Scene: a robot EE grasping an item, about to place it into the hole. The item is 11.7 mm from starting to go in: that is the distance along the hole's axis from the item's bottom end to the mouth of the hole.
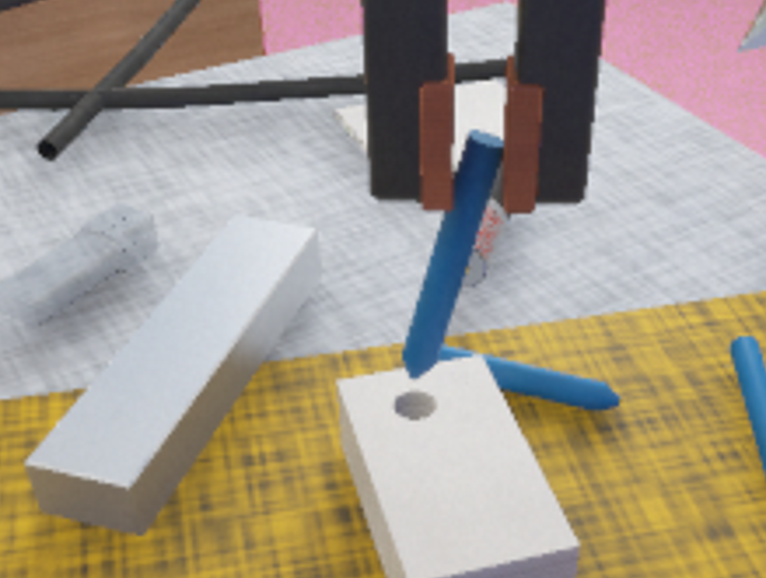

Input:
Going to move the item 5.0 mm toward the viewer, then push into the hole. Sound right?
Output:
No. That move goes the wrong way. Swing the item's back end 16 degrees to the left and 9 degrees toward the viewer, pivoting on its bottom. Shift the item 5.0 mm away from the viewer. Then guide it straight in.
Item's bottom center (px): (413, 377)
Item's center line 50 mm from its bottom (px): (486, 139)
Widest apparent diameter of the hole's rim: 44 px
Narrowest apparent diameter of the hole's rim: 29 px
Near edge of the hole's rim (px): (415, 419)
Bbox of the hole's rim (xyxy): [393, 390, 437, 419]
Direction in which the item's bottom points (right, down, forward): [-0.30, 0.80, 0.52]
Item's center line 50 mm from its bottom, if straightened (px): (409, 147)
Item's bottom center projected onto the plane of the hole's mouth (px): (414, 421)
